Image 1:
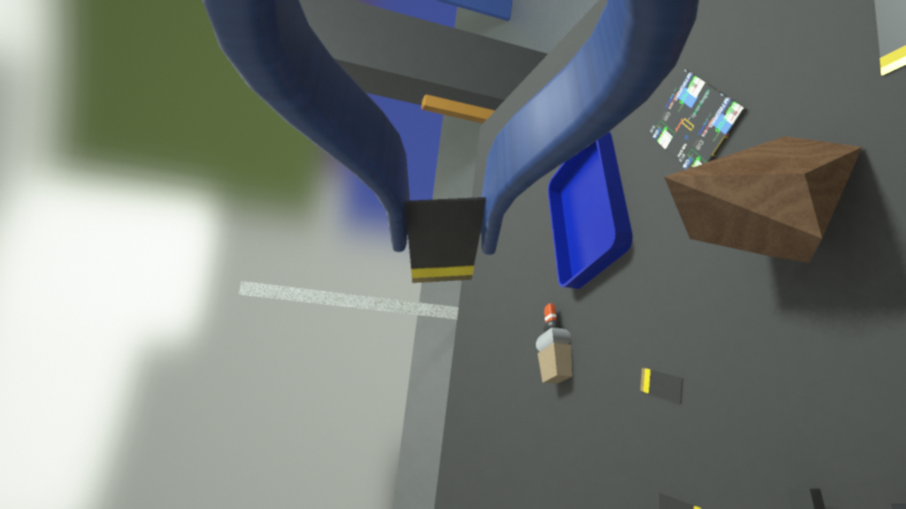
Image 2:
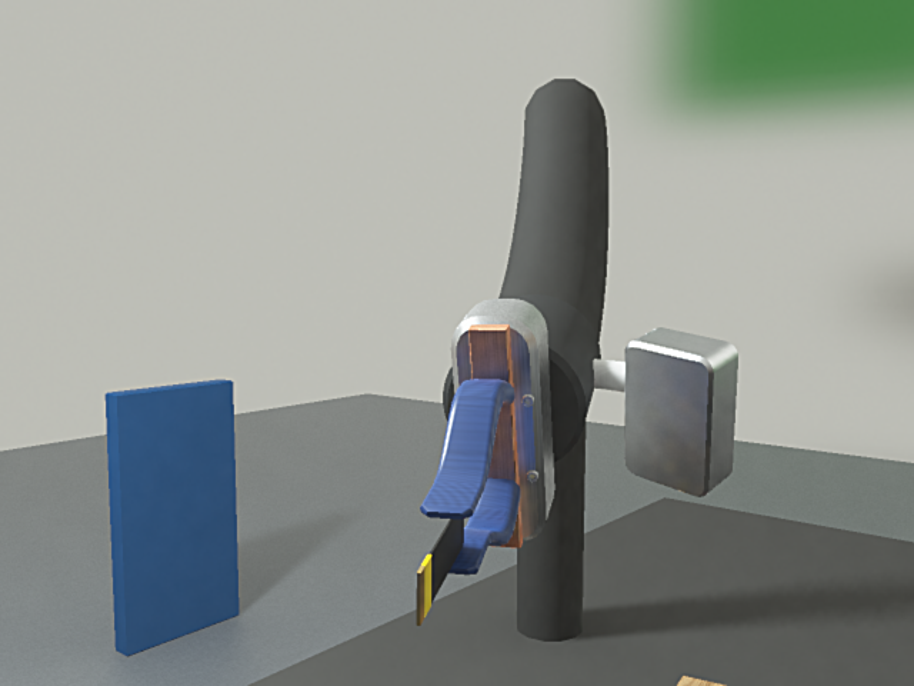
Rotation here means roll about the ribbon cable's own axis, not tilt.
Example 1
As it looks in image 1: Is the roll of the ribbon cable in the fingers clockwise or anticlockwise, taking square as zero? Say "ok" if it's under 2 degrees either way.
Anticlockwise
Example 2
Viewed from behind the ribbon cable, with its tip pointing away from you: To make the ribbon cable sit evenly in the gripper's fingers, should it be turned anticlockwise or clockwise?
Clockwise
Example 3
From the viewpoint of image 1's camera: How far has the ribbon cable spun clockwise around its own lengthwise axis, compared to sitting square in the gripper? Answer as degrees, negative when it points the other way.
-6
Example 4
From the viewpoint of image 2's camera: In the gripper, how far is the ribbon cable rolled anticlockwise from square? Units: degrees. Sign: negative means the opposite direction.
-6
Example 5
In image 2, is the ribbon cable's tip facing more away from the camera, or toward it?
Toward
